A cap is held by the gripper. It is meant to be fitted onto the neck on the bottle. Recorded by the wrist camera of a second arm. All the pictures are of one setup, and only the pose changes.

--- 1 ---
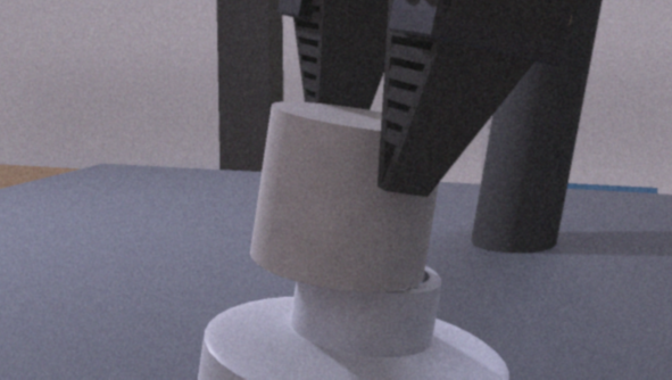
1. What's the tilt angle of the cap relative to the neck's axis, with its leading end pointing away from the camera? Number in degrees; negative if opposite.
0.7

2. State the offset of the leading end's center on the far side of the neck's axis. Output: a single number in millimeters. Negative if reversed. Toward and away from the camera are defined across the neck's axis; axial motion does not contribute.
-2.7

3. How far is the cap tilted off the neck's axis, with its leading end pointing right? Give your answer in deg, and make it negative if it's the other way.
0.0
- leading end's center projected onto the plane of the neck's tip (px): [337, 265]

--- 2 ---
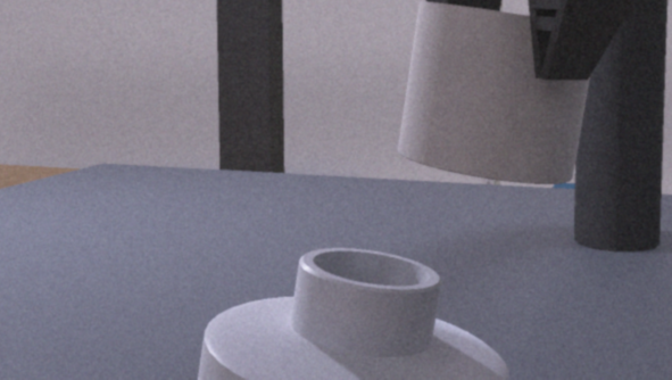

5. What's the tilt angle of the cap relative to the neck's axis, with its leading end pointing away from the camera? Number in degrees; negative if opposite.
1.3

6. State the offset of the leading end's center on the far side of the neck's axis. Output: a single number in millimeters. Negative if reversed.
-1.9

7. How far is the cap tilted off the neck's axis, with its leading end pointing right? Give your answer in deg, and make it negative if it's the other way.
0.6
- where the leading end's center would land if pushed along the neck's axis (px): [464, 285]

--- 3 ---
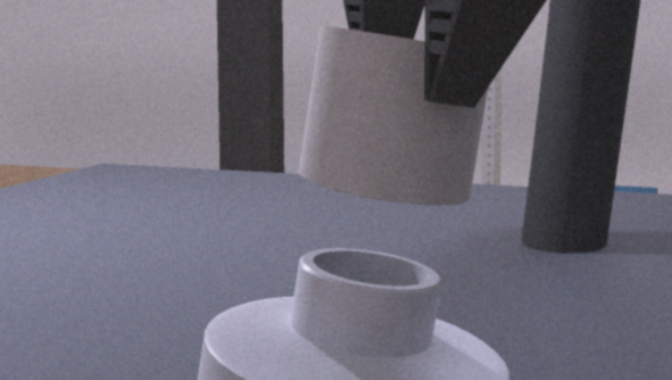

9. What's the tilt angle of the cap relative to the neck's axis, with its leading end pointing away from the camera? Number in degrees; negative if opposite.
0.0

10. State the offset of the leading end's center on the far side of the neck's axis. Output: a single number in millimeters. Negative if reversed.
0.0

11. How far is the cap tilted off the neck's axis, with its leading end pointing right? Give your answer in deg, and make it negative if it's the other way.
0.0
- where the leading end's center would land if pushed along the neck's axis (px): [371, 267]

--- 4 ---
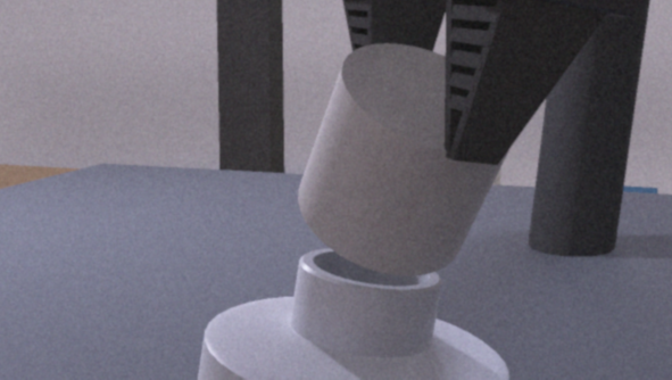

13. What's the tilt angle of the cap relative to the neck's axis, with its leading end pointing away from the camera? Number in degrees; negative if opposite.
26.5

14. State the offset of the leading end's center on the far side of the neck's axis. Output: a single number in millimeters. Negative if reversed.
0.3

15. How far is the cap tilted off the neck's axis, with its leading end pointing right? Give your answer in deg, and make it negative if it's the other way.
-11.1
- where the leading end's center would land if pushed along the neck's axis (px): [372, 267]

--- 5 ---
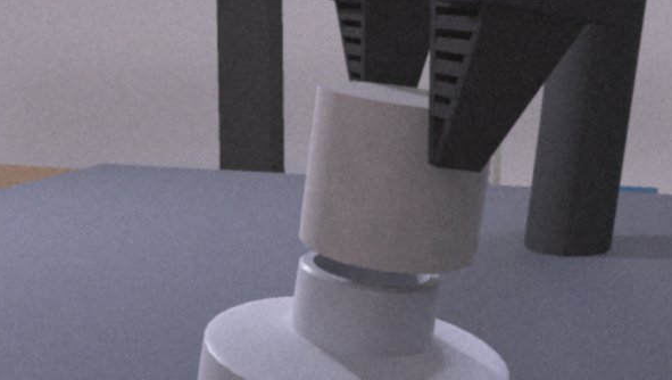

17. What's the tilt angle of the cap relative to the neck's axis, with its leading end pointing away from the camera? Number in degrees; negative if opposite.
2.2

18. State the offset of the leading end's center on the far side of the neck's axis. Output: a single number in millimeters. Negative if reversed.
-6.5

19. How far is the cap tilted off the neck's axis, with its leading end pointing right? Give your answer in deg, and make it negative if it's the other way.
1.3
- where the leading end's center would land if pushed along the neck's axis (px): [382, 277]

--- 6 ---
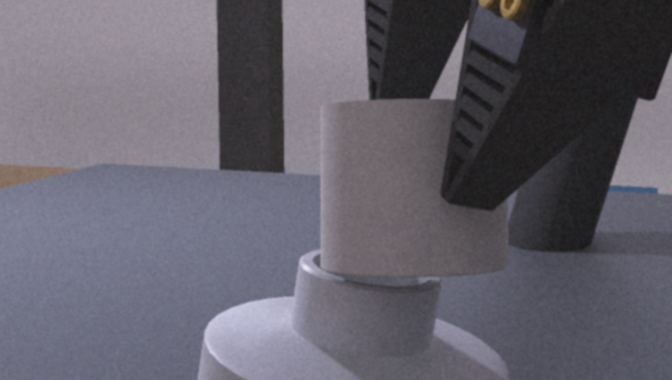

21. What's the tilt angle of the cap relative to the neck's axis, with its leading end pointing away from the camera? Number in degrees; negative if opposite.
-8.5

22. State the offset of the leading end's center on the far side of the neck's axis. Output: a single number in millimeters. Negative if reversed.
-15.4

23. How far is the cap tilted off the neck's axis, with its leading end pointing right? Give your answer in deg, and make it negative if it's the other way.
9.6
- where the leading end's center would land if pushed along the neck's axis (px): [410, 294]
